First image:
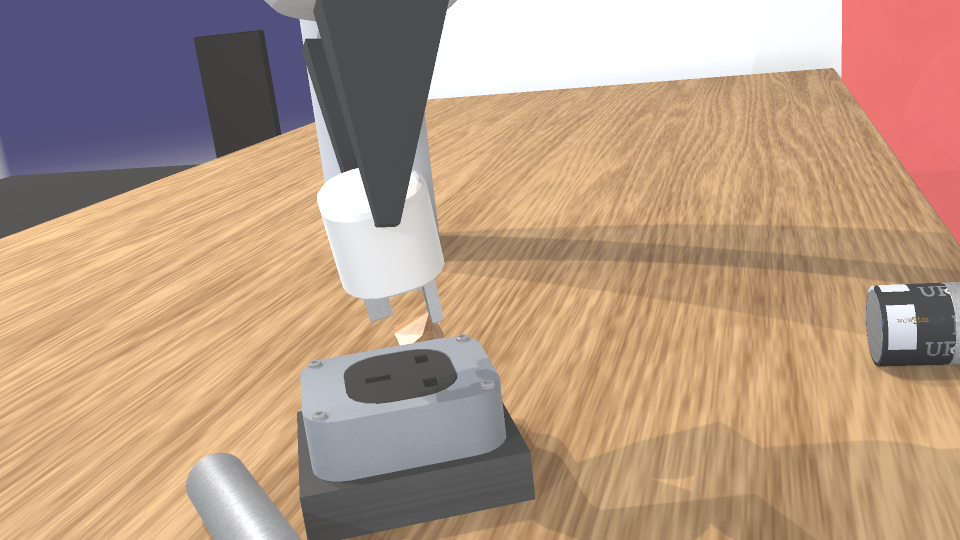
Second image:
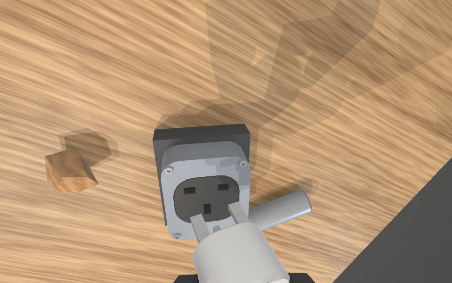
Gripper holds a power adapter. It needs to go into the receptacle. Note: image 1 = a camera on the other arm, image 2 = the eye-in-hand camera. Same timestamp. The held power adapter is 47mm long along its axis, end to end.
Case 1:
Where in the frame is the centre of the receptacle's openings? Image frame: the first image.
(399, 374)
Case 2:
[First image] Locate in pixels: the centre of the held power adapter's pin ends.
(402, 310)
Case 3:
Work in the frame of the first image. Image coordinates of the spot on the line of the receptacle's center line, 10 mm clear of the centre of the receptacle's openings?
(395, 348)
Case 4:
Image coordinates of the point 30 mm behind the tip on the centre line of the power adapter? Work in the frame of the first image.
(382, 234)
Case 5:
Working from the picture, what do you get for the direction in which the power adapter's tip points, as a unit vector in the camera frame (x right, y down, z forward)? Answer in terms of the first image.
[0.17, 0.84, 0.51]
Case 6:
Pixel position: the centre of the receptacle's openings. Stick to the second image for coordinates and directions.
(207, 200)
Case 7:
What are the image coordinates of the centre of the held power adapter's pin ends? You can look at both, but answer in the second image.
(215, 221)
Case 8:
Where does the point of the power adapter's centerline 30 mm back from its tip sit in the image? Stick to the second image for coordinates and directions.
(237, 268)
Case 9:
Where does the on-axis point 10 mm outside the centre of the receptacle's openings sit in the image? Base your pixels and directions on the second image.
(209, 210)
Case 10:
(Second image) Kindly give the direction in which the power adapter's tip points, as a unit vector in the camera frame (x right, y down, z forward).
[-0.38, -0.53, 0.76]
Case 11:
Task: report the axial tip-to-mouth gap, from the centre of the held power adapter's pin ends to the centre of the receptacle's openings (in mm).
24.1 mm
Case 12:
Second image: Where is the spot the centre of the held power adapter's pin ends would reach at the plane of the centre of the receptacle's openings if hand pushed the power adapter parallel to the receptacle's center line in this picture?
(210, 195)
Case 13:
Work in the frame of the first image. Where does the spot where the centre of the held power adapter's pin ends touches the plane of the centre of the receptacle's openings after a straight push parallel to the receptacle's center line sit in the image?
(411, 374)
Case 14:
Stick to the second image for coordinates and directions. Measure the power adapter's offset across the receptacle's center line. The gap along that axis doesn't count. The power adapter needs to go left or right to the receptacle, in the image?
Left
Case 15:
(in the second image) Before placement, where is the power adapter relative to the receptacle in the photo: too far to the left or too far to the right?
It's too far to the right.
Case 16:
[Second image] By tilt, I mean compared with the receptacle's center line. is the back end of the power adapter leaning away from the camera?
yes
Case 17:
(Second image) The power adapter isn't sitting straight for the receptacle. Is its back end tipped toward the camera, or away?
Away
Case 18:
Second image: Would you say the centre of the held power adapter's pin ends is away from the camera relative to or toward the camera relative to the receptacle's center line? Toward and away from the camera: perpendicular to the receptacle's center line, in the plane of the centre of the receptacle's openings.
Toward
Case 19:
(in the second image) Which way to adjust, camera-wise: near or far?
Far.
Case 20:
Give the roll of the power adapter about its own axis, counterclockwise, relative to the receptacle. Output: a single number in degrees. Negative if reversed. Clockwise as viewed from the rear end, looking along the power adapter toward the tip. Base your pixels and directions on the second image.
+3
